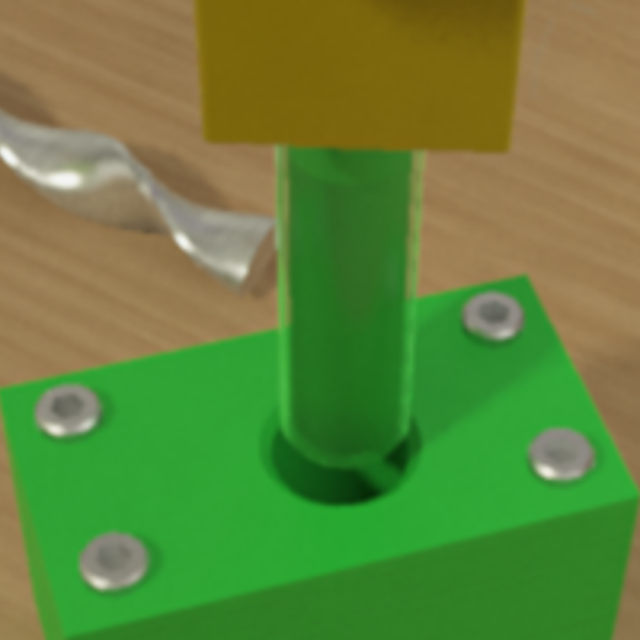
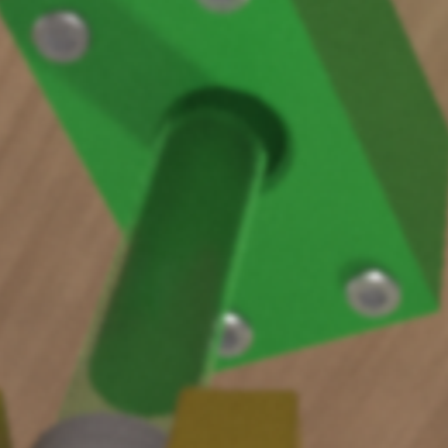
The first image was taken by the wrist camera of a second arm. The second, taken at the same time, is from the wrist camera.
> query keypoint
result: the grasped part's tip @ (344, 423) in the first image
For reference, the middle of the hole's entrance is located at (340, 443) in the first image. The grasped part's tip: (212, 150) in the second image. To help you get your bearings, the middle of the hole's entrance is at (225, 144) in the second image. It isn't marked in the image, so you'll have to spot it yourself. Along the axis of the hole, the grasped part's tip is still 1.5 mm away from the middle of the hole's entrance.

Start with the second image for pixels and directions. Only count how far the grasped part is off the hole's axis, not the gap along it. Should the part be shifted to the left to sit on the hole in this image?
No
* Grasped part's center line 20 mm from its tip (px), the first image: (347, 262)
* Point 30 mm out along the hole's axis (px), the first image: (344, 193)
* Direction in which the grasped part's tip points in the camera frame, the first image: [-0.03, 0.63, 0.78]
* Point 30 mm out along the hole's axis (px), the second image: (166, 343)
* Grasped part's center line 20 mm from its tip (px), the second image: (173, 277)
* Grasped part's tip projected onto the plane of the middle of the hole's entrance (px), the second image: (214, 141)
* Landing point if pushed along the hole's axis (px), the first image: (344, 434)
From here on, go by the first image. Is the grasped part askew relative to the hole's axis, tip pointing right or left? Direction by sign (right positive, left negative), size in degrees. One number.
0
